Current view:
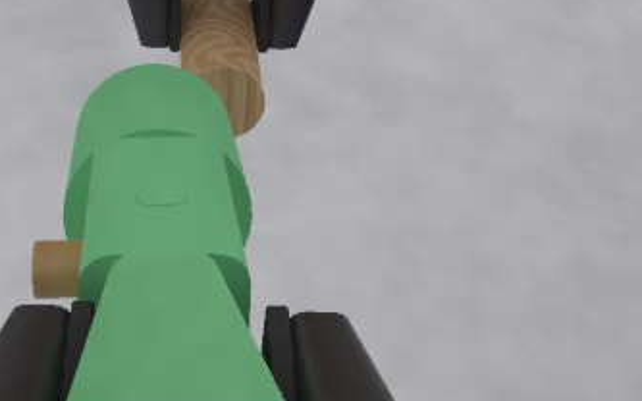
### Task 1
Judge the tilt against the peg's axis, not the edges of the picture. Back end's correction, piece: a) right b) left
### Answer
b
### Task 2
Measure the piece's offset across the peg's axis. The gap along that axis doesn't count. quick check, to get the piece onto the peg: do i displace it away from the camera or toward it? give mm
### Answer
away from the camera, 2.7 mm
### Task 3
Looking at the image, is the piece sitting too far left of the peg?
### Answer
Yes
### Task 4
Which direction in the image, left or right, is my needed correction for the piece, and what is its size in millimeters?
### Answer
Right, 8.6 mm
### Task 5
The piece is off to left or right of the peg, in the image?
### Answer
Left
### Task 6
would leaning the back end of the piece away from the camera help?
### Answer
yes
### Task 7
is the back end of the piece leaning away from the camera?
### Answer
no
